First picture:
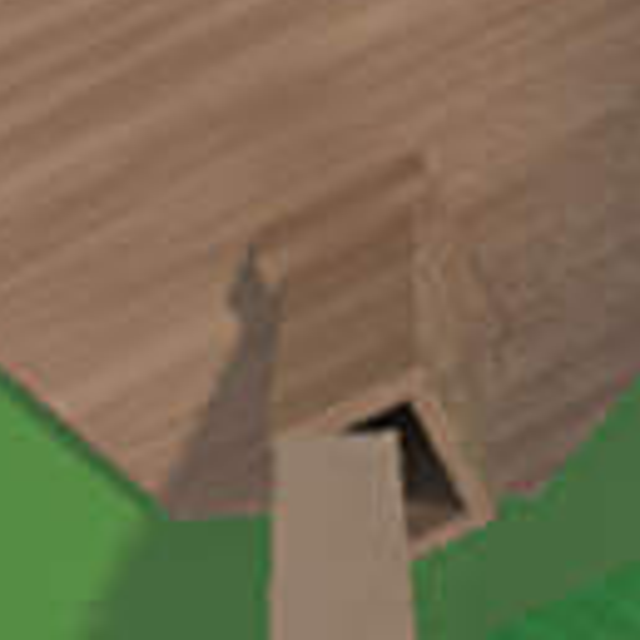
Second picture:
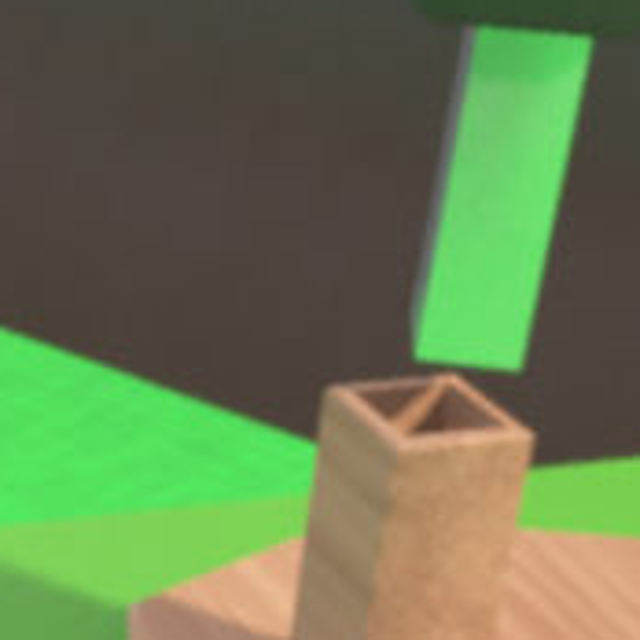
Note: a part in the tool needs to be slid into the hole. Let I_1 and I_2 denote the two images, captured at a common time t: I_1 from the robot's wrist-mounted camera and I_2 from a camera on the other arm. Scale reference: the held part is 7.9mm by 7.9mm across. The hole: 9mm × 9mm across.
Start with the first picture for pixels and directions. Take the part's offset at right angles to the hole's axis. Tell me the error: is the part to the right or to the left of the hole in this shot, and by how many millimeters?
To the left, 2.9 millimeters
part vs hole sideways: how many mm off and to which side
2.9 mm, left
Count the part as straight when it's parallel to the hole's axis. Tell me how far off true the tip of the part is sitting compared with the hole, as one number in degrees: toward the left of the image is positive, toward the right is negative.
2.6°
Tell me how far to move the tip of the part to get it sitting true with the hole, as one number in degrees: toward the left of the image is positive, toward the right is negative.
-2.6°
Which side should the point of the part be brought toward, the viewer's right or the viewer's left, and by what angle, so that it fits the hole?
The viewer's right, 2.6°
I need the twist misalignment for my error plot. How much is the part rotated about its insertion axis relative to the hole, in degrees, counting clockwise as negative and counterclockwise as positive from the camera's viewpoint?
-25.9°
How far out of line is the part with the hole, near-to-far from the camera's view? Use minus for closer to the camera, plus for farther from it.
-2.1 mm
